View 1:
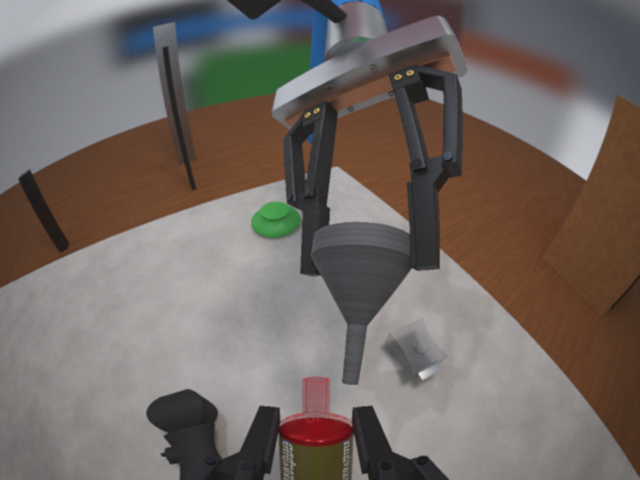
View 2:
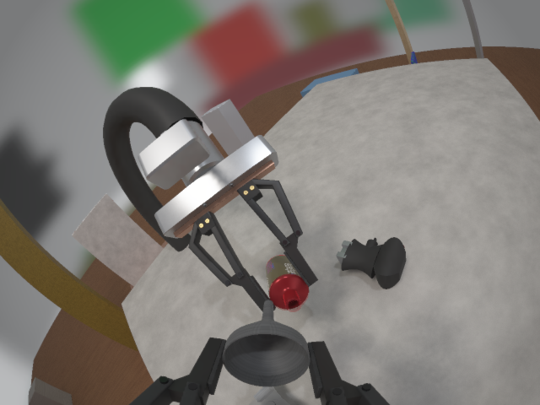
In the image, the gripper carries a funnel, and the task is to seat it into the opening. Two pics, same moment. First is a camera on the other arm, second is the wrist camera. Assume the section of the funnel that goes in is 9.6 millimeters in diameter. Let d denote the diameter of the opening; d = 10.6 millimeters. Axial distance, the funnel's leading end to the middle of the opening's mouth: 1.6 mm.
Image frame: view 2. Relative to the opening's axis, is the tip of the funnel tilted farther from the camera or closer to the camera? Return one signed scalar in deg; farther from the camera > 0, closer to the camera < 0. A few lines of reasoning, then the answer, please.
Tip at (268, 303)
50 mm back along its center line: (266, 343)
If it were straight, that would be at (272, 336)
The difference has a component of 5.3 px farther from the camera
At about 1.18 px/mm, that's 5.3 / 1.18 = 4.5 mm
Its tail end leans asin(4.5 / 50) = 5° that way, so its tip points closer to the camera
Answer: -5
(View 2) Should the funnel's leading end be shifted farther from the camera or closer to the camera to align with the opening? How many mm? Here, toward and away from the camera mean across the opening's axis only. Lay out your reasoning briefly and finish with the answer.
View 2: tip at (268, 303), opening at (293, 305)
View 1: tip at (350, 383), opening at (316, 379)
Let g be the gap along the axis, d the offset away from view 2's camera, and s the offset to the right in view 2
s ≈ -20.6 mm
In view 2 it looks -8.6 mm out along the axis: 0.48 g + 0.87 d + 0.09 s = -8.6
In view 1 it looks -2.3 mm out along the axis: 0.97 g + 0.22 d + 0.09 s = -2.3
Solving: g = 1.5 mm, d = -8.6 mm
Answer: Farther, 8.6 mm
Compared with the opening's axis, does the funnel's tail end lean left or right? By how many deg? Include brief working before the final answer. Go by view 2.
Tip at (268, 303)
50 mm back along its center line: (266, 343)
If it were straight, that would be at (272, 336)
The difference has a component of 7.6 px left
At about 1.54 px/mm, that's 7.6 / 1.54 = 4.9 mm
Its tail end leans asin(4.9 / 50) = 6° that way, so its tip points right
Answer: Left, 6°
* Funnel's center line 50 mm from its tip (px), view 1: (361, 279)
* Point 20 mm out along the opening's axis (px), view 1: (316, 342)
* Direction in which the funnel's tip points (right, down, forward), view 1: [-0.13, 0.93, -0.34]
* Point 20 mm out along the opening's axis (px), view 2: (297, 316)
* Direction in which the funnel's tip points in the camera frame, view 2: [0.03, -0.10, 0.99]
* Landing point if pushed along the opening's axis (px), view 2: (268, 302)
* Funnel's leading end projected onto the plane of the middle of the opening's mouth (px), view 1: (350, 386)
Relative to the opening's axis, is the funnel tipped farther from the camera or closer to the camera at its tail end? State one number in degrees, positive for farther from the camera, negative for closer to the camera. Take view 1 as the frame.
+3
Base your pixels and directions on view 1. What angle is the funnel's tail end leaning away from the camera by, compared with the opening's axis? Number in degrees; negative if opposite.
+3
